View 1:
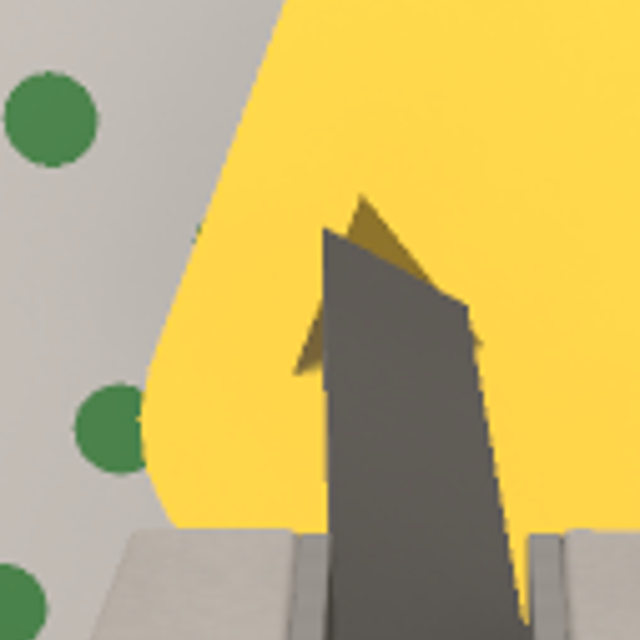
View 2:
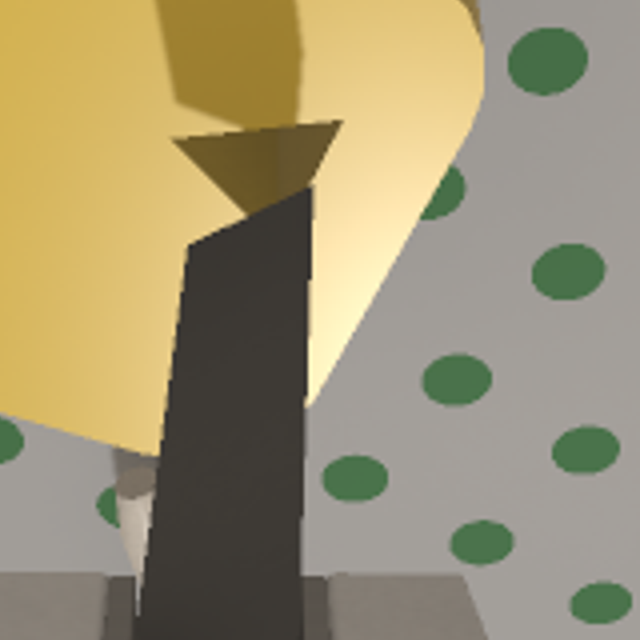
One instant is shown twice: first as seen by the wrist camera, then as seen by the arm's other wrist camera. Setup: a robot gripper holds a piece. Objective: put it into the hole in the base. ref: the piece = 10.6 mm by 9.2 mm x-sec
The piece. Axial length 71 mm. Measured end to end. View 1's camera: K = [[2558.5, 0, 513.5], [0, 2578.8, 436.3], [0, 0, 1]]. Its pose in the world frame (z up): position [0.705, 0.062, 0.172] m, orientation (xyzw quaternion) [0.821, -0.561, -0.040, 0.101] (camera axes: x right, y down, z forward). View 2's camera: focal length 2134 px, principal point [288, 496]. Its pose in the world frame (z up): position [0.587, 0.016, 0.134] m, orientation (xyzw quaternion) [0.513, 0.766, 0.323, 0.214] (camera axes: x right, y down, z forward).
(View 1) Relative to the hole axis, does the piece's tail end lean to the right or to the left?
Right

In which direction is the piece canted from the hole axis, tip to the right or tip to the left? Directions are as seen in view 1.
Left

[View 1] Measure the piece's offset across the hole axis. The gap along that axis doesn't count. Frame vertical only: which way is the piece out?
Toward the top

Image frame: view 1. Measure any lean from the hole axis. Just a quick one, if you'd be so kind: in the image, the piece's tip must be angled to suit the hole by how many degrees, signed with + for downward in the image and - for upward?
+11°

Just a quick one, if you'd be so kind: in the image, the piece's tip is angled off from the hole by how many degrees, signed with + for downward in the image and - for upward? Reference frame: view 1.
-11°

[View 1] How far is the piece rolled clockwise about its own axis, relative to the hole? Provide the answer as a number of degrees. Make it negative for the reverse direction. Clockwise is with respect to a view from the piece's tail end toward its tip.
-21

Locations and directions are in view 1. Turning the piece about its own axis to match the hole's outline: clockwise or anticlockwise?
Clockwise

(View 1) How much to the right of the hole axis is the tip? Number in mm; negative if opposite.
-0.5

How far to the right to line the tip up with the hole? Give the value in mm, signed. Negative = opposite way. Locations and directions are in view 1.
0.5
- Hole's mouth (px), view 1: [379, 305]
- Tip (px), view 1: [371, 304]
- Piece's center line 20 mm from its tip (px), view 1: [380, 426]
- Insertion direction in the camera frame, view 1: [-0.05, -0.21, 0.98]
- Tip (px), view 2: [270, 246]
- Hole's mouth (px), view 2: [264, 169]
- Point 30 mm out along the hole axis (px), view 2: [262, 444]
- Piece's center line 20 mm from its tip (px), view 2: [260, 388]
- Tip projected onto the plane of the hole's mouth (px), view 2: [270, 184]
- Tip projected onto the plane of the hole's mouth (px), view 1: [371, 285]

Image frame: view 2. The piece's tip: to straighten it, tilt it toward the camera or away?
Toward, by 11°.

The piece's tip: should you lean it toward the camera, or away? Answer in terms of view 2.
toward

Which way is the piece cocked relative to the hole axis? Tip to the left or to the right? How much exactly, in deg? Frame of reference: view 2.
2 deg right

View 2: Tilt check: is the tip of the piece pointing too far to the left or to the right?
right

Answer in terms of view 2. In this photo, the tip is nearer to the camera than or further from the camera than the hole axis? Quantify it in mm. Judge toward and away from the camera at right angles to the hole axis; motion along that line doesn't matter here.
1.4 mm further

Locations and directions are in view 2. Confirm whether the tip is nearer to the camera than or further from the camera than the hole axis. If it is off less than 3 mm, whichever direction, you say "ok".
ok
